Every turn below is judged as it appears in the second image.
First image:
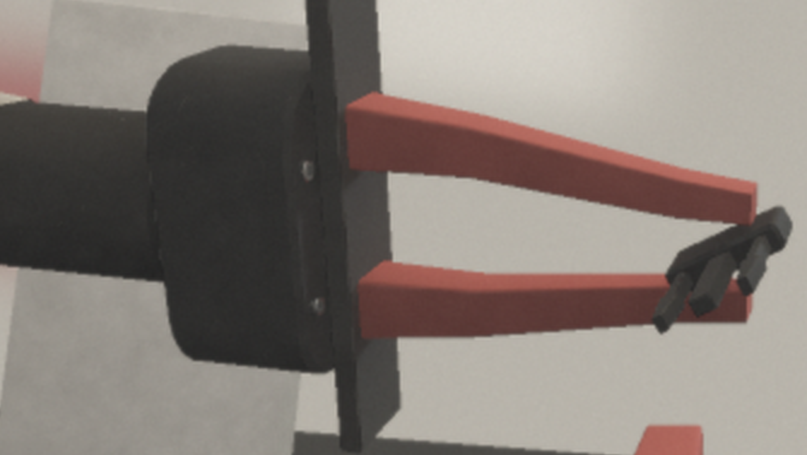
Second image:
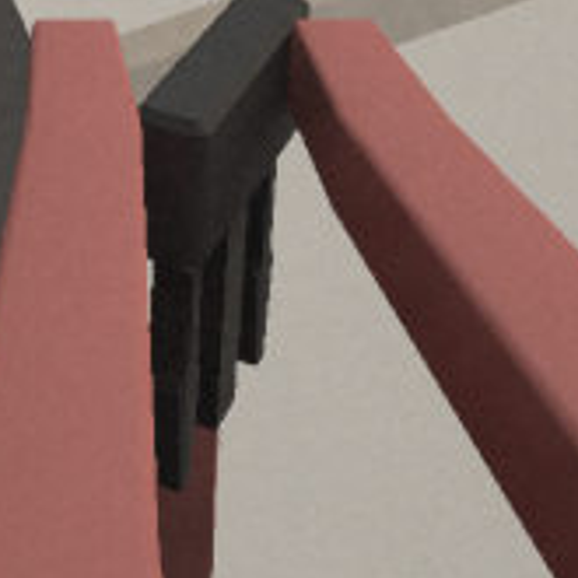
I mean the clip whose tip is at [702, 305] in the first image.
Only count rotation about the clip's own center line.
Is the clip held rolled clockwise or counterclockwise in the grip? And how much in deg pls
31° clockwise

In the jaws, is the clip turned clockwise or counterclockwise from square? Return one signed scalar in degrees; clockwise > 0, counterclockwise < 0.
31
